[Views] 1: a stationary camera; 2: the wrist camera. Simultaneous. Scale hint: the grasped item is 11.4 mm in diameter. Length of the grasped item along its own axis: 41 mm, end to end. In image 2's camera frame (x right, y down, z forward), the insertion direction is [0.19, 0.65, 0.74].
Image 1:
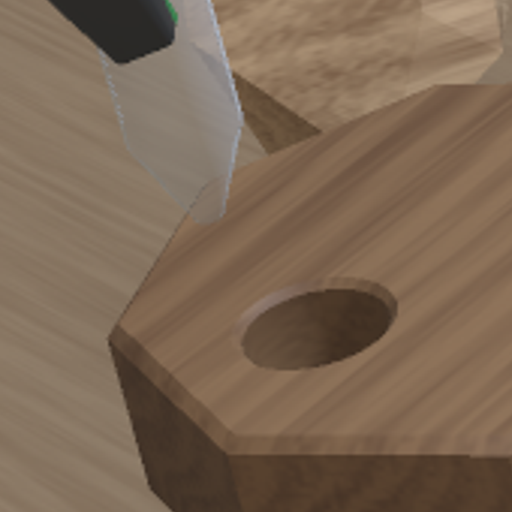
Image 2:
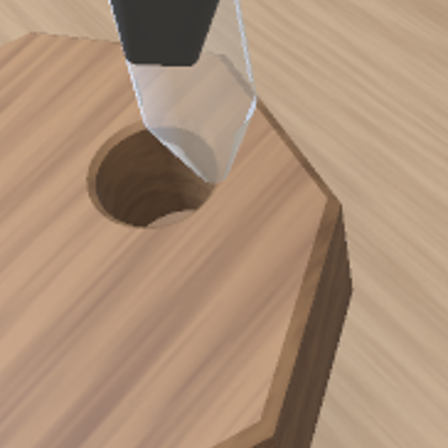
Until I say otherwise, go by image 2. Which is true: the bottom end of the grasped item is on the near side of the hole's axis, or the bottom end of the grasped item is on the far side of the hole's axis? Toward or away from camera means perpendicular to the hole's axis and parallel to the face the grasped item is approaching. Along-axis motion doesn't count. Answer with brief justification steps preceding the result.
Image 2: leading end at [215, 172], hole at [154, 170]
Image 1: leading end at [209, 215], hole at [314, 322]
Let g be the gap along the axis, d the offset away from image 2's camera, and s the offset to the right in image 2
s ≈ 6.2 mm
In image 2 it looks -2.2 mm out along the axis: 0.64 g + 0.77 d - 0.03 s = -2.2
In image 1 it looks 12.5 mm out along the axis: 0.86 g - 0.51 d - 0.06 s = 12.5
Solving: g = 9.0 mm, d = -10.1 mm
Final answer: near side

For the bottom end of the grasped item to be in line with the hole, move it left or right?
left

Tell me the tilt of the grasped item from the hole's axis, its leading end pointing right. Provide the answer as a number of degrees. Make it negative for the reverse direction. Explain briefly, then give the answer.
Leading end at [215, 172]
10 mm back along its center line: [199, 105]
If it were straight, that would be at [198, 110]
The difference has a component of 2.7 px right
At about 10.27 px/mm, that's 2.7 / 10.27 = 0.3 mm
Its rear end leans asin(0.3 / 10) = 2° that way, so its leading end points left
Final answer: -2
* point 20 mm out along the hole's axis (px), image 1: [269, 145]
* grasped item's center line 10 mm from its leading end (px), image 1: [184, 131]
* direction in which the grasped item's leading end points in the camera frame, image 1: [0.14, 0.80, 0.59]
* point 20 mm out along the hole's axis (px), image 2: [115, 52]
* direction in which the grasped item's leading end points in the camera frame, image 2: [0.18, 0.70, 0.69]
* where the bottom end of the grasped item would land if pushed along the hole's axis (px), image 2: [228, 222]
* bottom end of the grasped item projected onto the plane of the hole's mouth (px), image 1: [229, 293]
